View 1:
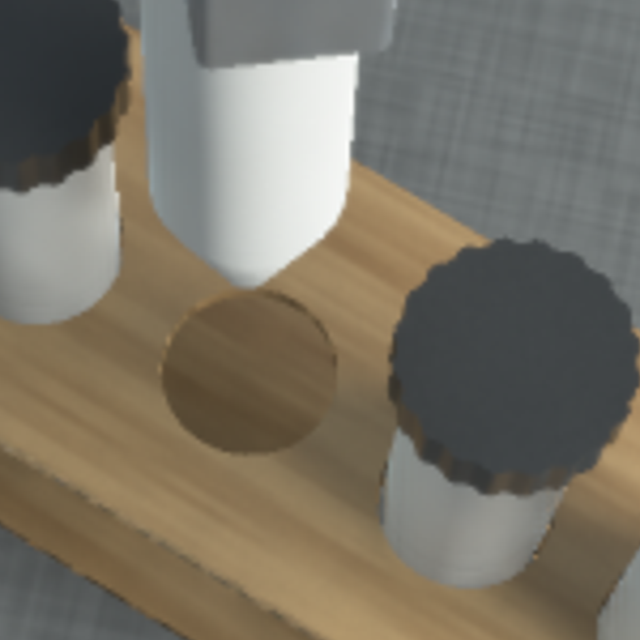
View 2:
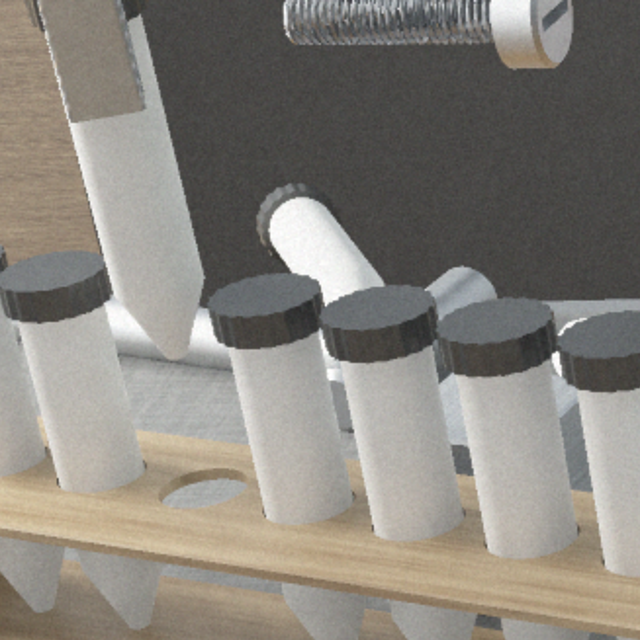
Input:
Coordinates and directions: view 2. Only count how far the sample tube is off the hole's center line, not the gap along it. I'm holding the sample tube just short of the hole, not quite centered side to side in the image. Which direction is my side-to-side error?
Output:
Rightward.
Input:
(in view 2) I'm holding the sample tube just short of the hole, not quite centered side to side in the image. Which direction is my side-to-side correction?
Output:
Leftward.
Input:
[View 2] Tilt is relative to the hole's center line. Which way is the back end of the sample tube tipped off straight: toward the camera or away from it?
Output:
The back end is tipped toward the camera.
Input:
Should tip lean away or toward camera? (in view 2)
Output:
toward
